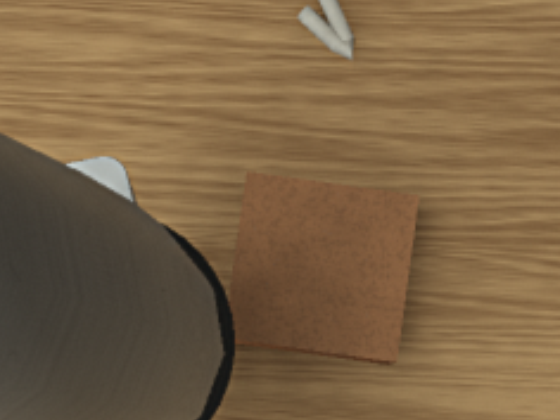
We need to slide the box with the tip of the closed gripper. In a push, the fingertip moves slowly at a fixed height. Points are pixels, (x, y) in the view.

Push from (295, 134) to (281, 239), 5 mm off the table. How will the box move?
It slides, and turns counterclockwise by about 25° (seen from above).
